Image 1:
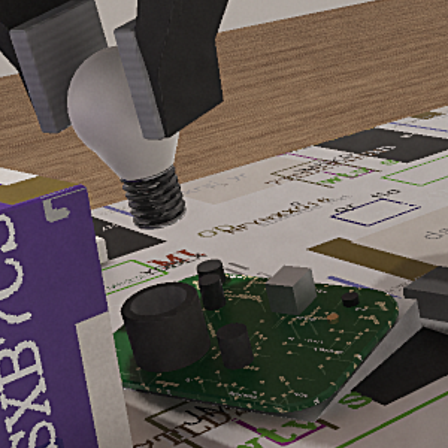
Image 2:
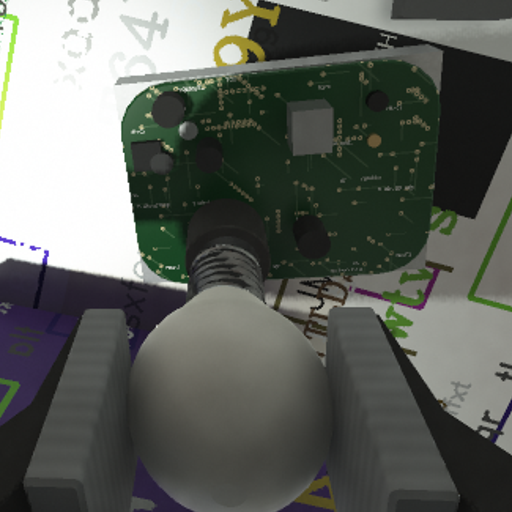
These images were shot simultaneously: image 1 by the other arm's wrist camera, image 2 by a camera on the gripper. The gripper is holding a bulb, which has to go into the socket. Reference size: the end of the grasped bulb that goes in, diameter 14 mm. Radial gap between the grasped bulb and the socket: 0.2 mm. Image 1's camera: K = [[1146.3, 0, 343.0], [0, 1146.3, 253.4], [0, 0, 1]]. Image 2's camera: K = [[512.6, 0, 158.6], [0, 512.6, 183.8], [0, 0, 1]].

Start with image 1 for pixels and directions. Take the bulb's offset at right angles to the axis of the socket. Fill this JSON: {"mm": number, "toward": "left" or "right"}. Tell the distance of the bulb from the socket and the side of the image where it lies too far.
{"mm": 6, "toward": "right"}
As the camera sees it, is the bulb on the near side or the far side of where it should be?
the far side
